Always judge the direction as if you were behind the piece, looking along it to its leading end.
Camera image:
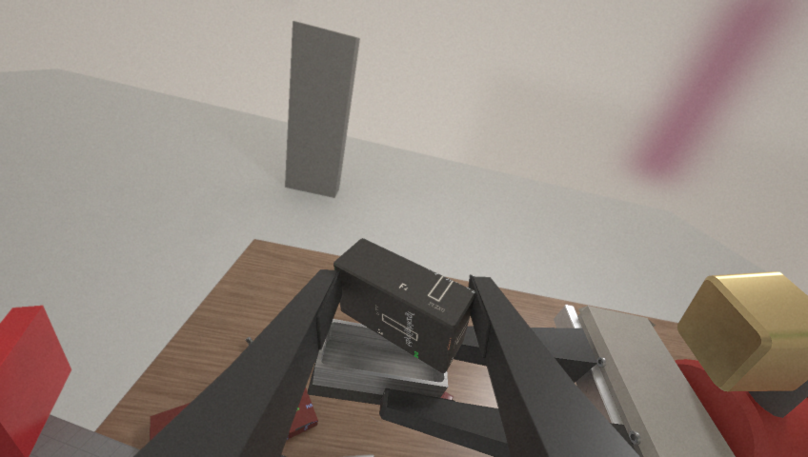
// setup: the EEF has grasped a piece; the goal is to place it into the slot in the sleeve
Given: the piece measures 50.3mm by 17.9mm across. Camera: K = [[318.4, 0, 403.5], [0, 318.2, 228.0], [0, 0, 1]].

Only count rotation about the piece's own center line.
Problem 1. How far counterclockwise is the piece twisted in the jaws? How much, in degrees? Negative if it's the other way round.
-31
